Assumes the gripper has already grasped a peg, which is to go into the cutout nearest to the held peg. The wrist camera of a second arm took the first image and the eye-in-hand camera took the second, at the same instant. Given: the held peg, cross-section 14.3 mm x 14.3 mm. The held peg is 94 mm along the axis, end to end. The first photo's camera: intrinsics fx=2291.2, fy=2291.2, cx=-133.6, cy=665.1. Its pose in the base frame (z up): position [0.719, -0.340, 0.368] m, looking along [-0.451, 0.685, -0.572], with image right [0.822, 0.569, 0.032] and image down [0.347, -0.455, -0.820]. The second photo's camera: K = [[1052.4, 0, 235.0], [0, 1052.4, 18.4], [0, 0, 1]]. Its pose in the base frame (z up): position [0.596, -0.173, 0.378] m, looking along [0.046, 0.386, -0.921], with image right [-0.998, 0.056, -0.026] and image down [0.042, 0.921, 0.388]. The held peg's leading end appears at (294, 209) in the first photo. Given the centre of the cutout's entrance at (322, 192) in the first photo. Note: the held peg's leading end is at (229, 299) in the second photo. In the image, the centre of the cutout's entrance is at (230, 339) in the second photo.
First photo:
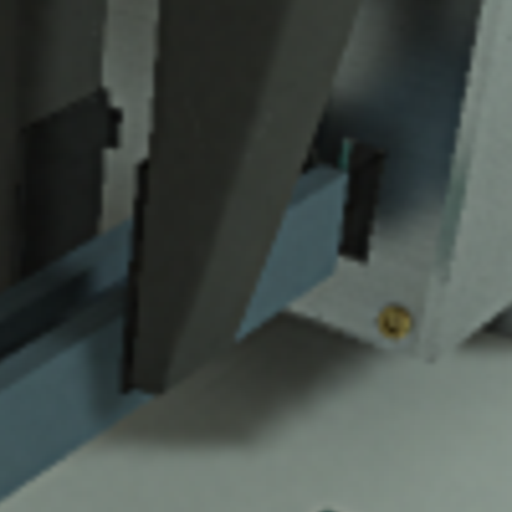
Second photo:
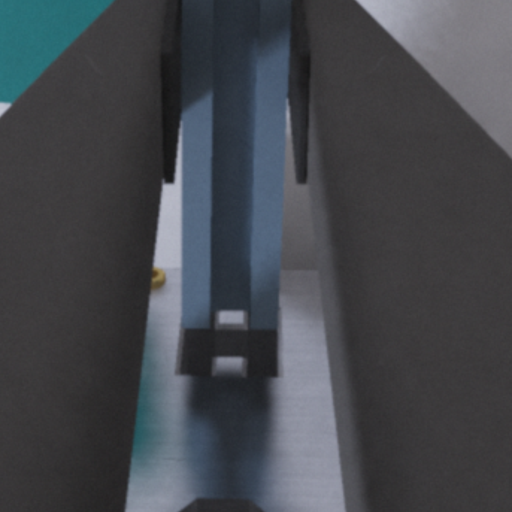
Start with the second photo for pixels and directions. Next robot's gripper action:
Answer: It's lined up and straight, so slide it straight in.

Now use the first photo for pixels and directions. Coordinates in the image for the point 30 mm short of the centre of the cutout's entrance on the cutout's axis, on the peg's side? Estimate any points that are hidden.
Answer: (209, 262)

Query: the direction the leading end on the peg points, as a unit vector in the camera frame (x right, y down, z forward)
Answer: [0.63, -0.45, 0.63]

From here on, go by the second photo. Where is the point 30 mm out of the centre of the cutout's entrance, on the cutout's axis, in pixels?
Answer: (230, 176)

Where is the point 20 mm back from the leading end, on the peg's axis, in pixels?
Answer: (232, 186)

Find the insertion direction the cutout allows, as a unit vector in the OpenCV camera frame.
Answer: [0.00, 0.92, 0.39]

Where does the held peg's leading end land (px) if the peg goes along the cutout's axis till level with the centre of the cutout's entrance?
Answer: (230, 340)

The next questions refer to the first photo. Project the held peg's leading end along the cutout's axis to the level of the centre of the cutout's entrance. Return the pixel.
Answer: (323, 191)
